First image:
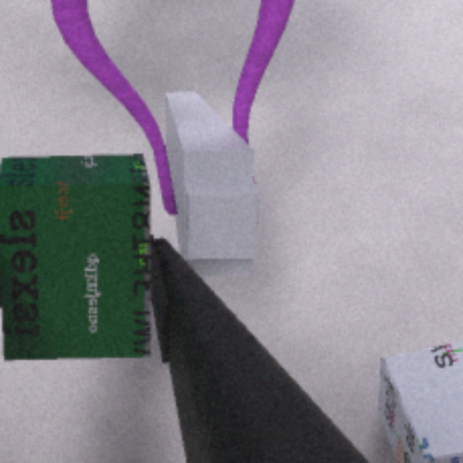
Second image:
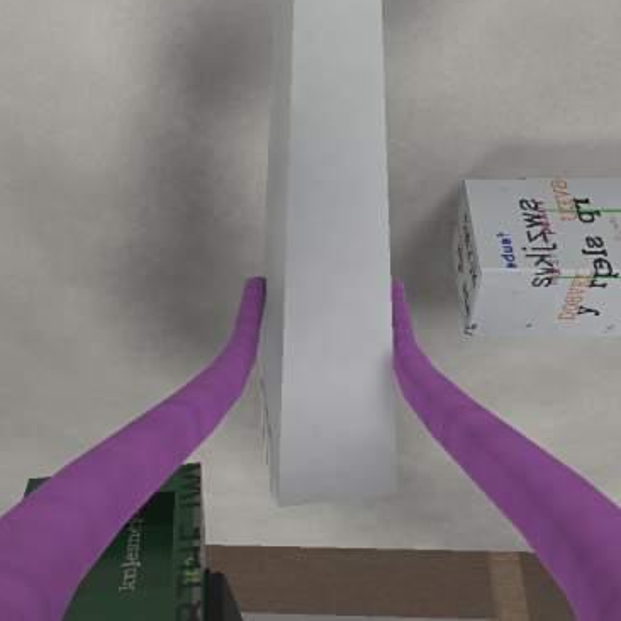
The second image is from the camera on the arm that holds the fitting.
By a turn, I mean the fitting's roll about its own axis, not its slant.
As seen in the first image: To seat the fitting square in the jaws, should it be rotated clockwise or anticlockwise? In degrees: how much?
Anticlockwise, 10°
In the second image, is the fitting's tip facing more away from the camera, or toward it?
Away
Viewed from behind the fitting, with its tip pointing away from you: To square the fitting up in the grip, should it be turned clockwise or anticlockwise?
Clockwise
